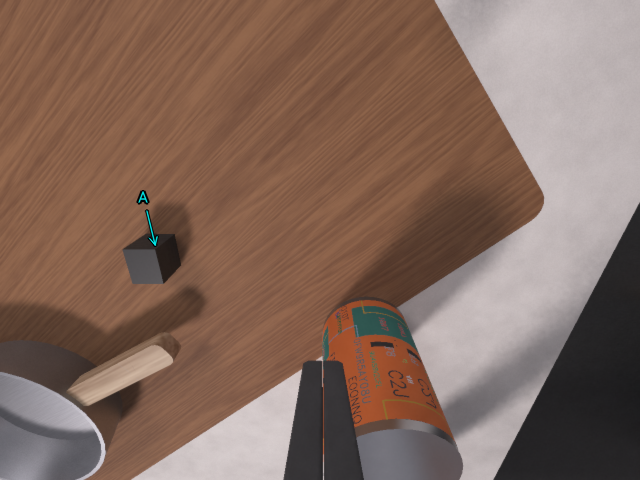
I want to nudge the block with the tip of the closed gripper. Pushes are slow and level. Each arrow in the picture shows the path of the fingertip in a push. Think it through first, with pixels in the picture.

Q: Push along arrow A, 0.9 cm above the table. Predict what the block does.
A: Center of mass: (154, 258)
Path: (146, 210) to (155, 245)
The line of the push goes through the center of mass.
That leaves almost no lever to turn it.
Answer: It slides along with almost no turn.
